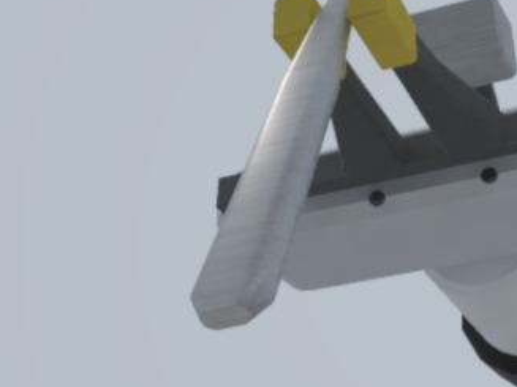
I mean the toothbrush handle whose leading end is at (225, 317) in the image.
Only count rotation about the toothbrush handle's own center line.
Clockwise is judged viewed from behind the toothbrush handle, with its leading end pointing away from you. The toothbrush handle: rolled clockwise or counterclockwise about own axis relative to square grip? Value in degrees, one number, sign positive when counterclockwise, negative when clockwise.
+0.7

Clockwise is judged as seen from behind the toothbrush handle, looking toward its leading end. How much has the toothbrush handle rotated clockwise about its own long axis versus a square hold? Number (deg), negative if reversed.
-0.7
